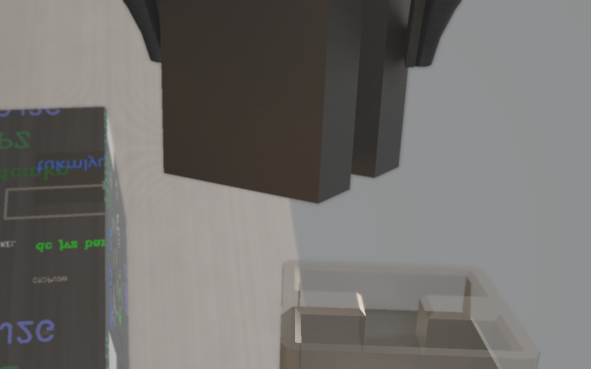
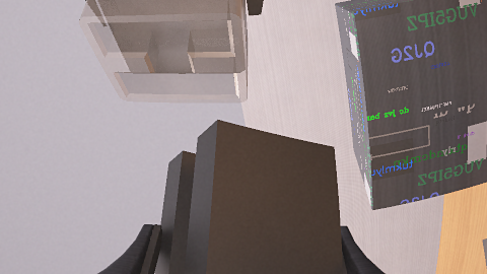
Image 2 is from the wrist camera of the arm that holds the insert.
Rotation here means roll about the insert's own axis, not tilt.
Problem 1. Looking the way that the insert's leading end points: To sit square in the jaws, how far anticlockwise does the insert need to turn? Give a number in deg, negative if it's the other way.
29
